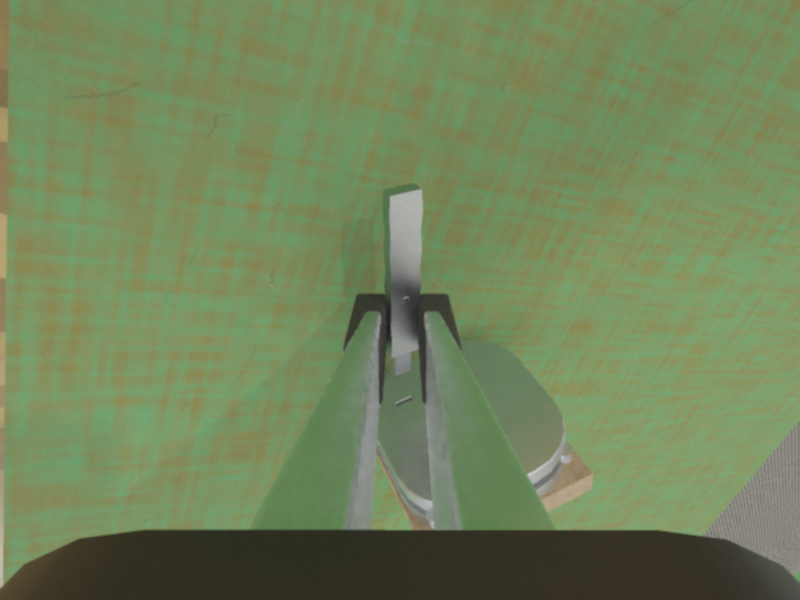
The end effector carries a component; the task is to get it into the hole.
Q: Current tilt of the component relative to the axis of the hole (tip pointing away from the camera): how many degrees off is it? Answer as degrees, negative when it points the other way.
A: -2.0
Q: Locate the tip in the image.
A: [402, 372]
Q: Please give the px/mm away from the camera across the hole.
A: 2.4
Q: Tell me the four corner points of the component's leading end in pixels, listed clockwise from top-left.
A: [394, 373], [409, 368], [410, 370], [395, 375]
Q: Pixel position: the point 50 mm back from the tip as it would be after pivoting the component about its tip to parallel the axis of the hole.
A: [370, 241]
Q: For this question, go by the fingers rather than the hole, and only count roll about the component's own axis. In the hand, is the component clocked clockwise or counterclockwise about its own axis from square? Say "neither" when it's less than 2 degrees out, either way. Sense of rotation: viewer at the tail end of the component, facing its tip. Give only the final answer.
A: counterclockwise
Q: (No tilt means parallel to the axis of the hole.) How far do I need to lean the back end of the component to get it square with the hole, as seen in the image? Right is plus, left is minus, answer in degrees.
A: -9.9°
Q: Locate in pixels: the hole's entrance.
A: [404, 401]
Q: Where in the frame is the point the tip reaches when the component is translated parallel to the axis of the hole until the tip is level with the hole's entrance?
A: [410, 403]
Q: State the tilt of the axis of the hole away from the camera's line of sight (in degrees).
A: 40.0 degrees
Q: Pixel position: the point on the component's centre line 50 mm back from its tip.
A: [402, 232]
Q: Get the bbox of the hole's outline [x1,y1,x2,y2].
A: [395, 396, 412, 406]
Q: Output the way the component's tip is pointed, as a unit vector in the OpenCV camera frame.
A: [0.00, 0.79, 0.61]
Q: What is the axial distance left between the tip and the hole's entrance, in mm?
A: 15.4 mm
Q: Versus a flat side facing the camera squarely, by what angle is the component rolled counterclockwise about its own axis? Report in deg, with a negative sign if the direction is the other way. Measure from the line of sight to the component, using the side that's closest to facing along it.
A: 25.6
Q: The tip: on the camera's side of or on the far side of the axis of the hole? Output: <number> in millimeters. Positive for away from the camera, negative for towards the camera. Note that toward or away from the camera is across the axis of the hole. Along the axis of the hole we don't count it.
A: -1.6
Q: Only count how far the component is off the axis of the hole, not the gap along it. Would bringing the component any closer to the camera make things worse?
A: Yes
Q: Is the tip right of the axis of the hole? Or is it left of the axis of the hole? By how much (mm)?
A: right, 1.7 mm
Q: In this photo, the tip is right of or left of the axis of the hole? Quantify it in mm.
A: right, 1.7 mm
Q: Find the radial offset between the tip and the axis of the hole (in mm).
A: 2.4 mm
